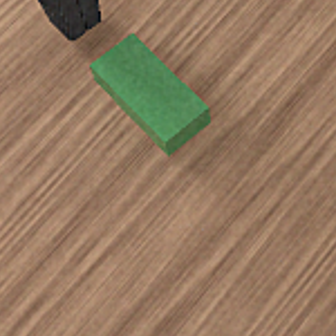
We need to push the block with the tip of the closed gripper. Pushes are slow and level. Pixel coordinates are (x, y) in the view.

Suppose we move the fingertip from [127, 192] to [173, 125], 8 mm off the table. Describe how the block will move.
It slides, and turns counterclockwise by about 30° (seen from above).

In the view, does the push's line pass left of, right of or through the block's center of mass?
Right of it

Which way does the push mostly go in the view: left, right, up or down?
up
